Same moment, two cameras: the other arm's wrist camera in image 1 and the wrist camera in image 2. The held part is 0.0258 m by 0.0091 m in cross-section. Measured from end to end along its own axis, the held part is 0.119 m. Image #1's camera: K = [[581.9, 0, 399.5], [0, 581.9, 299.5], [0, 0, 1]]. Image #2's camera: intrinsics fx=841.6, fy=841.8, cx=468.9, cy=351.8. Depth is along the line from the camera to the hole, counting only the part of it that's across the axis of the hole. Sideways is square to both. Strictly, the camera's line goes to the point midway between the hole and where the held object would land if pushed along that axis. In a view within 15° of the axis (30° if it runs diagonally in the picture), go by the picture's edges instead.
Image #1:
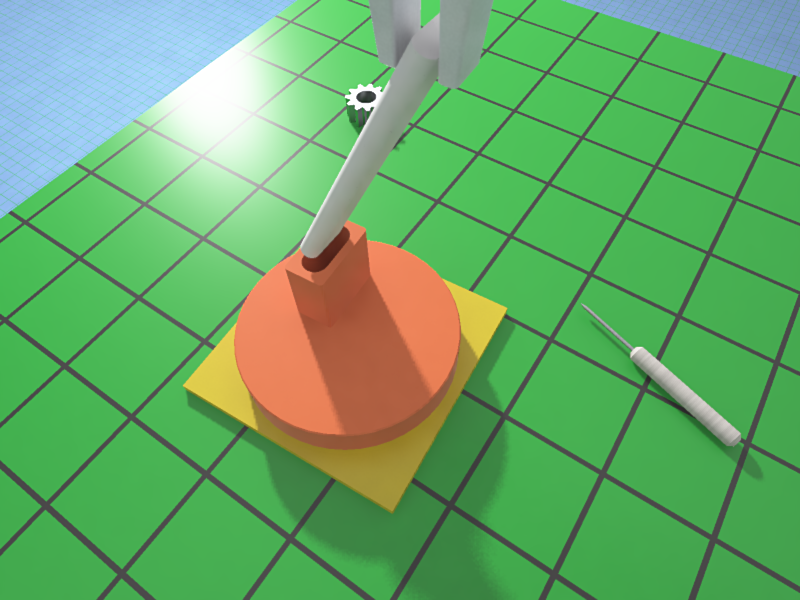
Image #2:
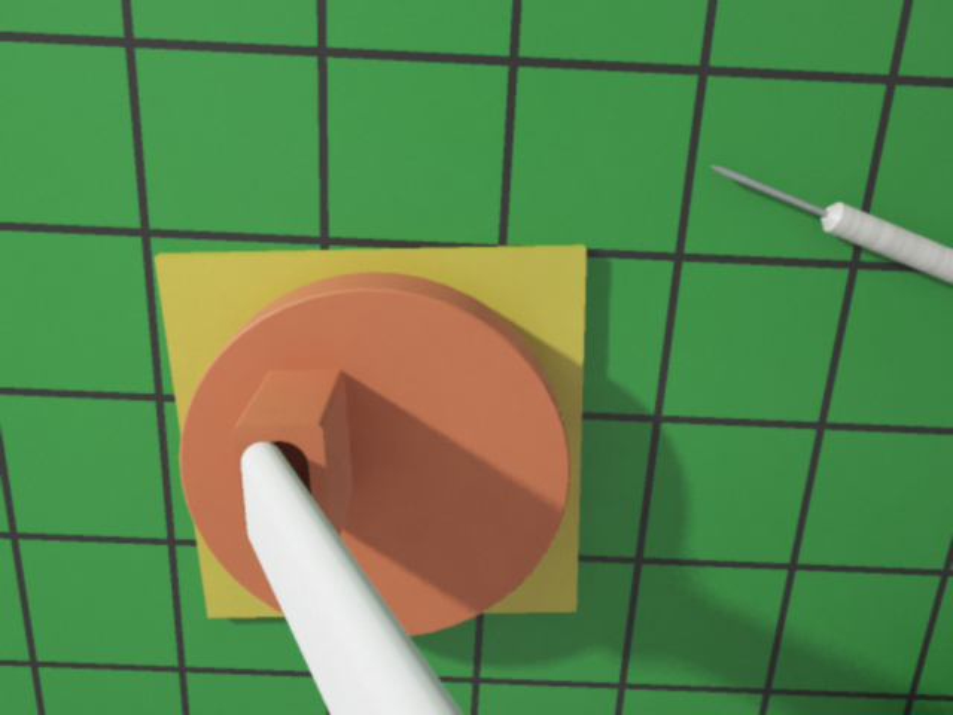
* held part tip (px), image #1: [321, 237]
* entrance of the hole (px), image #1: [326, 247]
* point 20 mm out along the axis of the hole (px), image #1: [320, 218]
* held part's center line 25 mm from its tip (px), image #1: [338, 208]
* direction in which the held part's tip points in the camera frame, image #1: [-0.39, 0.39, 0.83]
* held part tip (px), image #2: [264, 495]
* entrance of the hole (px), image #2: [284, 497]
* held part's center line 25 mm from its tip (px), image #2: [290, 539]
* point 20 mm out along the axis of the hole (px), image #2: [265, 544]
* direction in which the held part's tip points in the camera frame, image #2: [-0.42, -0.21, 0.88]
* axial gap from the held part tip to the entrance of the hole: 2.9 mm
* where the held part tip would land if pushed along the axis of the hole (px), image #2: [267, 489]
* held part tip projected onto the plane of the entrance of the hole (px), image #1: [322, 241]

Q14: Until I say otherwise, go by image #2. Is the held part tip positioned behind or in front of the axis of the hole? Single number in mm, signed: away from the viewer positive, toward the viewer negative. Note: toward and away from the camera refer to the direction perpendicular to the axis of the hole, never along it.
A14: -0.4

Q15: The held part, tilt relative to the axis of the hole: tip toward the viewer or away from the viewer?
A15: away

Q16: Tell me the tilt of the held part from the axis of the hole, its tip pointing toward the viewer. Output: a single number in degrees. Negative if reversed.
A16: -16

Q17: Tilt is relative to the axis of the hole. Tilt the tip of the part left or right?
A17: Right

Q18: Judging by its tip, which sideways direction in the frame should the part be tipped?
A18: Right

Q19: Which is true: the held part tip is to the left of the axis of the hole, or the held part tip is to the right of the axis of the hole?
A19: left

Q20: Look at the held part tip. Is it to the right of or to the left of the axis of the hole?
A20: left

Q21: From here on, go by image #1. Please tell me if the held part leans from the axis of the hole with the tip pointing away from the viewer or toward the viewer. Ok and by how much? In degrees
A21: 14° away

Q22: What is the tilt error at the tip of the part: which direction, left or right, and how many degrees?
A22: Left, 22°

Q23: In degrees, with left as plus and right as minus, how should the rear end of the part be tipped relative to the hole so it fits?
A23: +22°

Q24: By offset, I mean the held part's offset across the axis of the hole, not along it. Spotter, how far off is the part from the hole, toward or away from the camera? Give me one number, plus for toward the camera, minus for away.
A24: -4.2 mm

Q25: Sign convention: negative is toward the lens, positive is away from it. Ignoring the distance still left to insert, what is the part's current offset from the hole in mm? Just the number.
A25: 4.2
